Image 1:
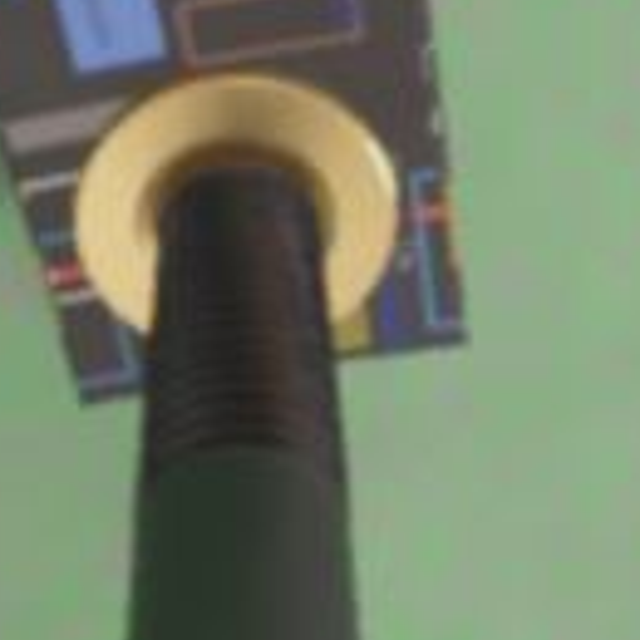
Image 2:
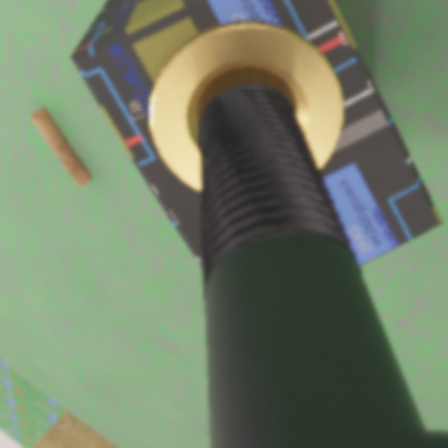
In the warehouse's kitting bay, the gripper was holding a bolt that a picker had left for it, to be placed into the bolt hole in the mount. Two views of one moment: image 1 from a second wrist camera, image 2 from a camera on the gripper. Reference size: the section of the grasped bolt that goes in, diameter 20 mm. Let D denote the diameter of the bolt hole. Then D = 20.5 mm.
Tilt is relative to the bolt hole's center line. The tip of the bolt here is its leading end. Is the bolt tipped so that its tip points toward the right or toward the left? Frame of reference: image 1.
Its tip points toward the right.
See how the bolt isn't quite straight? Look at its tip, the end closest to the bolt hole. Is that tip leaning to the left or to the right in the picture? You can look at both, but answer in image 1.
Right
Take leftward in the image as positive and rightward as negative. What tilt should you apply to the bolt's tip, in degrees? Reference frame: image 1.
2°
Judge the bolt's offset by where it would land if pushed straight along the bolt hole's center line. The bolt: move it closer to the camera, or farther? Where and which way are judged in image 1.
Farther
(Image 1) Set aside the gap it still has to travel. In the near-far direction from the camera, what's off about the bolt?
It's too near the camera.
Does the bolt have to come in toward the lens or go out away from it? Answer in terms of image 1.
out
